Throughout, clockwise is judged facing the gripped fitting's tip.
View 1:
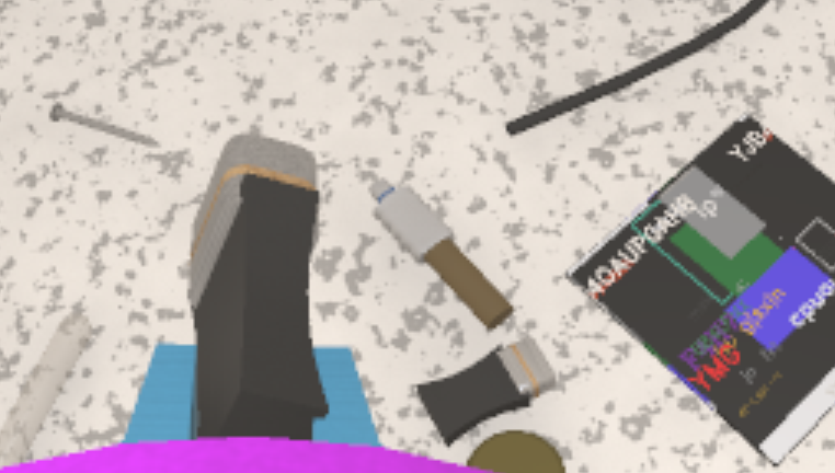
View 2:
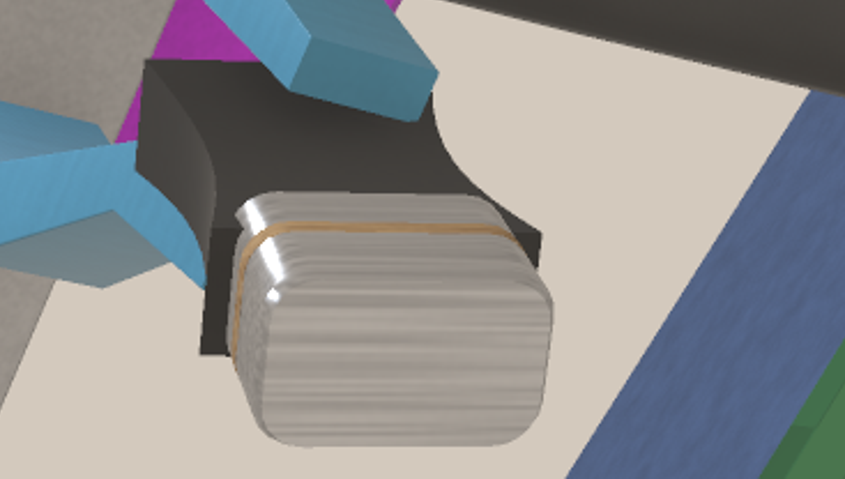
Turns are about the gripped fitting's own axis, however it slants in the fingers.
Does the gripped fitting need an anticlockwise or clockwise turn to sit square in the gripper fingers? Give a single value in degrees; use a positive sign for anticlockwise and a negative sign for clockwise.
-18

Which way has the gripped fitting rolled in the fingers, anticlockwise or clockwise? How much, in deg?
Anticlockwise, 18°
